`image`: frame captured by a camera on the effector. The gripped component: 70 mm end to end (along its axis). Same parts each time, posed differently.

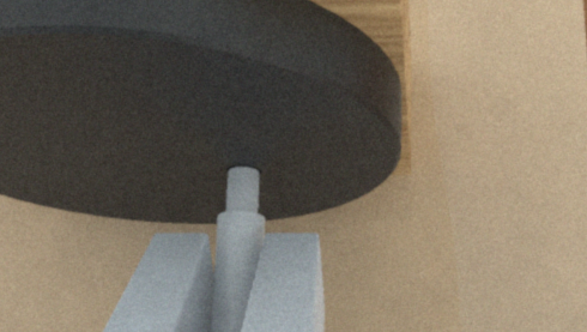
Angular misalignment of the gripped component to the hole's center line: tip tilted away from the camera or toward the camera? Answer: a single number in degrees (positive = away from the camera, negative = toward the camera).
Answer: 0
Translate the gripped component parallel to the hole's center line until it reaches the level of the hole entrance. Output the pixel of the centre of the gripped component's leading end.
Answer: [244, 171]
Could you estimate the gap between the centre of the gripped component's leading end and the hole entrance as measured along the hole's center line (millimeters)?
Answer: 0.1 mm

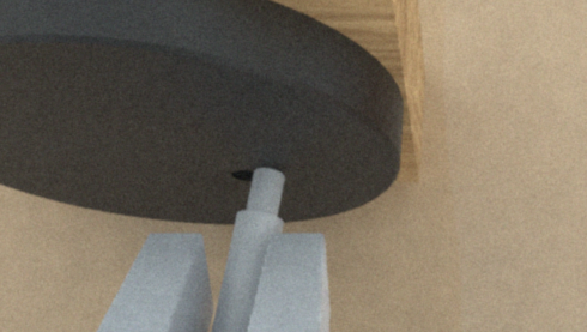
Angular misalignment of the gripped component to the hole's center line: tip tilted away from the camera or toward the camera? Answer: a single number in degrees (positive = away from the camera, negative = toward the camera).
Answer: 1
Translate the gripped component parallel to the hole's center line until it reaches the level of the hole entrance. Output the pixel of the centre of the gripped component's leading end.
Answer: [270, 171]
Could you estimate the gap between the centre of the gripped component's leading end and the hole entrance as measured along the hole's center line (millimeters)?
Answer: 0.4 mm

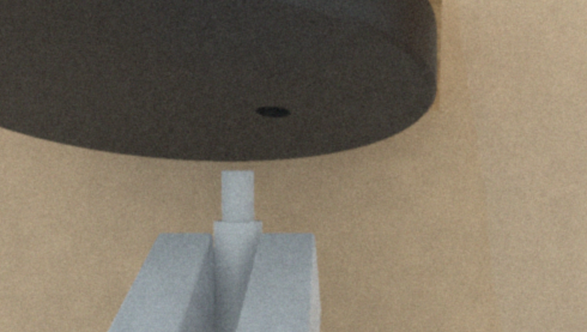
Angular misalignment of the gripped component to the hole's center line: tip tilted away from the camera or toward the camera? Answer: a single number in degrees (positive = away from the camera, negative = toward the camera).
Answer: -15
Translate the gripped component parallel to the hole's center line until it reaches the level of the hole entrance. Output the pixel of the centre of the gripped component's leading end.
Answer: [239, 112]
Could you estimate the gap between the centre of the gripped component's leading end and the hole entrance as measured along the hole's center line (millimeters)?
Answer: 9.6 mm
